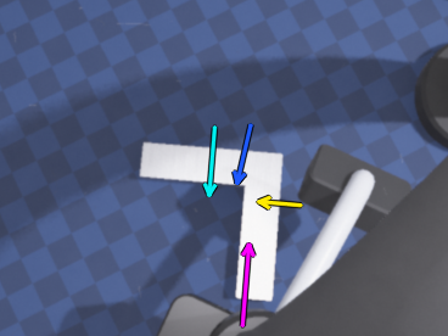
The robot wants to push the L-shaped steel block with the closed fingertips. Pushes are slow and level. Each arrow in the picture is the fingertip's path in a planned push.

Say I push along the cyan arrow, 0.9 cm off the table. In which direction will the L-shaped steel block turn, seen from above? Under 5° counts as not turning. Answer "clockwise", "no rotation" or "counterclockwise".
counterclockwise
